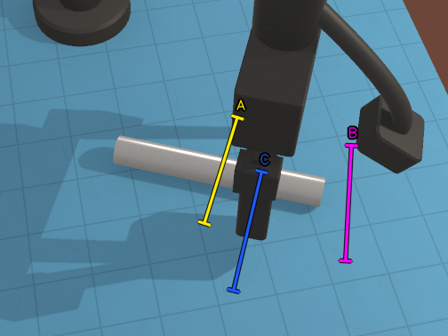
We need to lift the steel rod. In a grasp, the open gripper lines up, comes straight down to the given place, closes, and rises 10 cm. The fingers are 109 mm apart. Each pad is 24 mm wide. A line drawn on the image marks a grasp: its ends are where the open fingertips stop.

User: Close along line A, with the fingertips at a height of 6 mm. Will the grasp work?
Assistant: No
